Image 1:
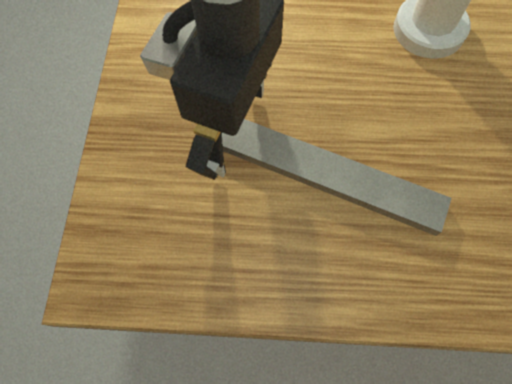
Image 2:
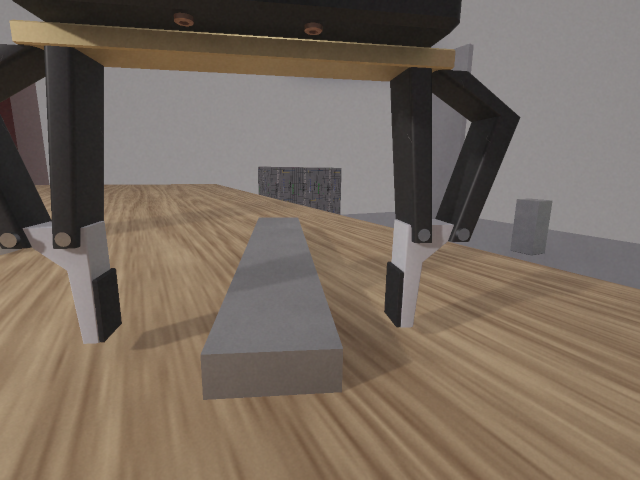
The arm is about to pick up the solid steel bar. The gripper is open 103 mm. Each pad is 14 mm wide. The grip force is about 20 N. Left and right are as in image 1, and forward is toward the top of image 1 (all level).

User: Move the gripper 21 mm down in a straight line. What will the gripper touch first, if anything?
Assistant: The table
